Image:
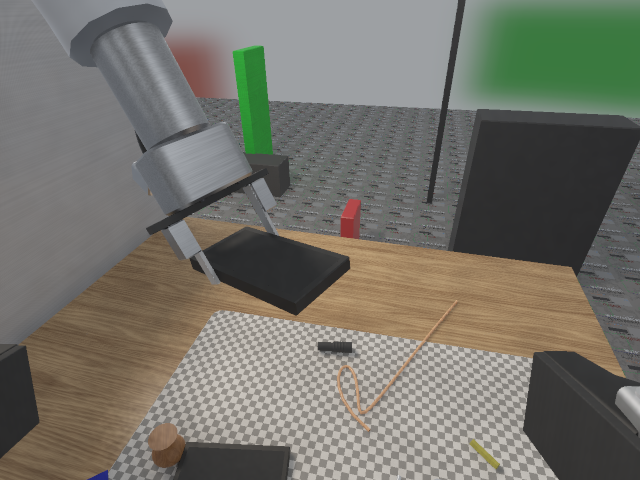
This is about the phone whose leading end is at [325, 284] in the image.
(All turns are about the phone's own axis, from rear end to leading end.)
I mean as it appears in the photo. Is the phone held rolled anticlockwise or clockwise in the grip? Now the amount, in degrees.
clockwise, 4°

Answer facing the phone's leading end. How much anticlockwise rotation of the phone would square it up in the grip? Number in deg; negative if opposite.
4

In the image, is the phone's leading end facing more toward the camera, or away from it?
toward
